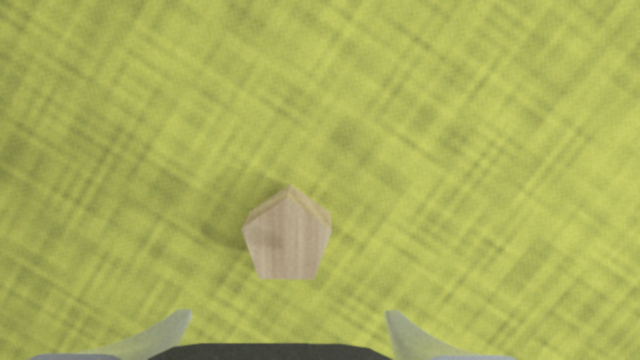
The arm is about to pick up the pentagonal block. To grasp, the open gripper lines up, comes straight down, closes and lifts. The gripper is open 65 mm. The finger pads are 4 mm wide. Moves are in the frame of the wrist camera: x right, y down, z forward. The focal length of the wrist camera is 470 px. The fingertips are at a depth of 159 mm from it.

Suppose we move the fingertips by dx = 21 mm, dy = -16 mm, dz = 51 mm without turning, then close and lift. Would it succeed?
No

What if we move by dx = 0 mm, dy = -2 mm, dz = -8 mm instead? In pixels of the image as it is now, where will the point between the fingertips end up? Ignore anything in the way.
(286, 316)

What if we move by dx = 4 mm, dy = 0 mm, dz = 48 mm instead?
(304, 283)

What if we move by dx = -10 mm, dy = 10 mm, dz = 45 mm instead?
(273, 308)
